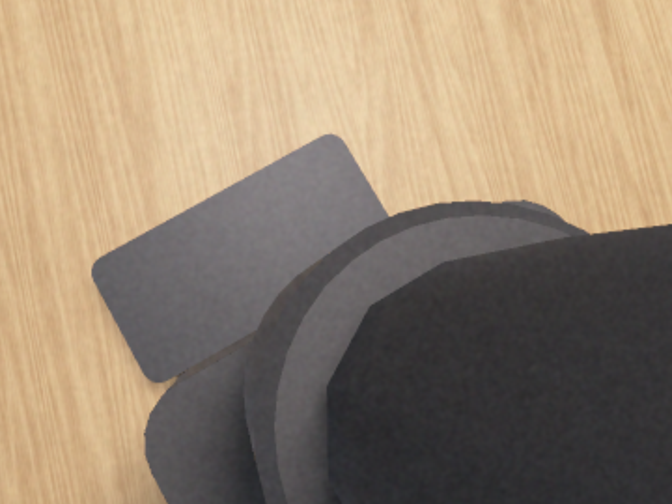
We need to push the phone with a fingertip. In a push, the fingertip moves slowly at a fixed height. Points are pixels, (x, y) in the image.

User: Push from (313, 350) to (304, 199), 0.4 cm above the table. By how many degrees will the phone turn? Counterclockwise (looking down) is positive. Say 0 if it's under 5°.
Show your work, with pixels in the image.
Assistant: In the image, it goes mostly up.
The center of mass is at (246, 256).
The push's line passes right of the center of mass.
Pushing up, right of the center of mass, turns it counterclockwise.
Answer: 32
